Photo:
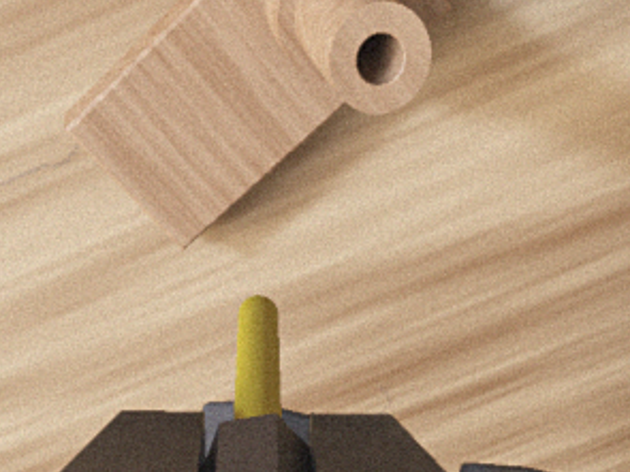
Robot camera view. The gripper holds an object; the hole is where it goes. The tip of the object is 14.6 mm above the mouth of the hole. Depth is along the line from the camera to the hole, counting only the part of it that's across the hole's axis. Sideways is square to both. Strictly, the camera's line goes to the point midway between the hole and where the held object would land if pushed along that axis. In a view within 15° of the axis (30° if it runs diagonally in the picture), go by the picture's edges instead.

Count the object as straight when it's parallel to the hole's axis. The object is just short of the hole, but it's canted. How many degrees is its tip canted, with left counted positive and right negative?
-6°

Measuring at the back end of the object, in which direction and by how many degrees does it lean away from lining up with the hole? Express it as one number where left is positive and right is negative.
+6°

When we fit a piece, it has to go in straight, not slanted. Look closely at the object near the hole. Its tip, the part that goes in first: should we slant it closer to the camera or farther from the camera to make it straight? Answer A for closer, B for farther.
A

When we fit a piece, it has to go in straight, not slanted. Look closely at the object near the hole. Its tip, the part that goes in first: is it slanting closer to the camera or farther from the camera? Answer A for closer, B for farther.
B

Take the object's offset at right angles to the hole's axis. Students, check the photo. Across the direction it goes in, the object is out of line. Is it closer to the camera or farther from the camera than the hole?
Farther

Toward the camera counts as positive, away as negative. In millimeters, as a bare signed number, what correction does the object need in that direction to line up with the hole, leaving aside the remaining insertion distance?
9.9
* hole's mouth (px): (380, 59)
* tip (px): (258, 314)
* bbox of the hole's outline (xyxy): [356, 33, 404, 85]
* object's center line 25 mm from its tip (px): (257, 438)
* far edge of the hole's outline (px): (391, 81)
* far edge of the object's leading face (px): (268, 329)
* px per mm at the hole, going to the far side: 9.9
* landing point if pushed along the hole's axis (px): (239, 258)
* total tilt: 9°
